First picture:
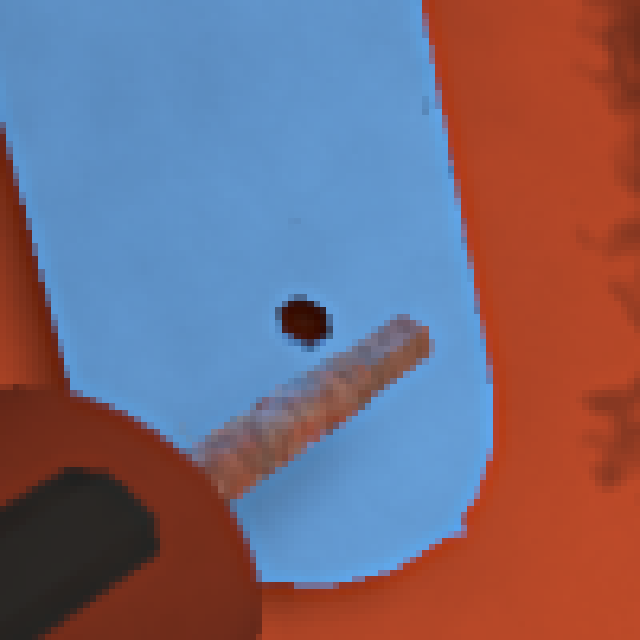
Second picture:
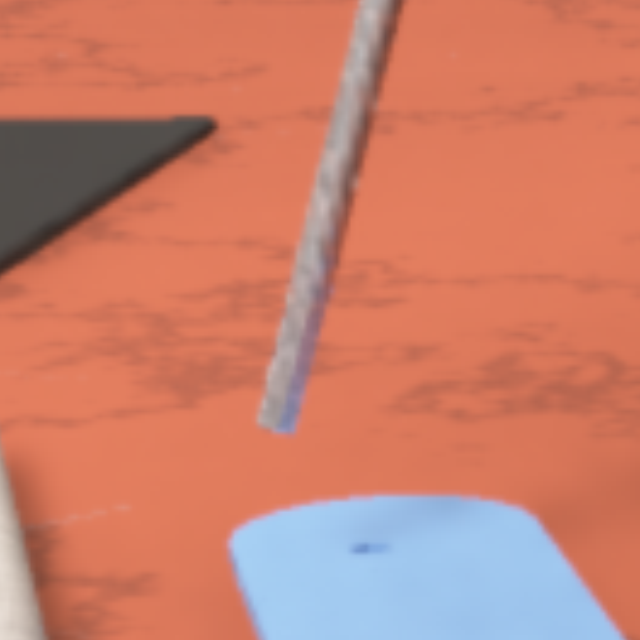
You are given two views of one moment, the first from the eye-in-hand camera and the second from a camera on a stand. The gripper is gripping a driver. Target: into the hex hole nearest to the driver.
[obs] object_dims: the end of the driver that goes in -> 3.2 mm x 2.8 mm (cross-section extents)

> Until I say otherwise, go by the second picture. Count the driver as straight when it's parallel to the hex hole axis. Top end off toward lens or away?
away
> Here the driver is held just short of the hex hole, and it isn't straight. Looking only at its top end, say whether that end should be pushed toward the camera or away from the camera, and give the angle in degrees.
Toward the camera, 2.9°
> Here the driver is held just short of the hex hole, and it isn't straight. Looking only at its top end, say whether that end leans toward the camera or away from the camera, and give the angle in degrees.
Away from the camera, 2.9°
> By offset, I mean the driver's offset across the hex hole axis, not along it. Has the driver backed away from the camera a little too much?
No
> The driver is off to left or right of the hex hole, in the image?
Left
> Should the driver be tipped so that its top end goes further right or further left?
left
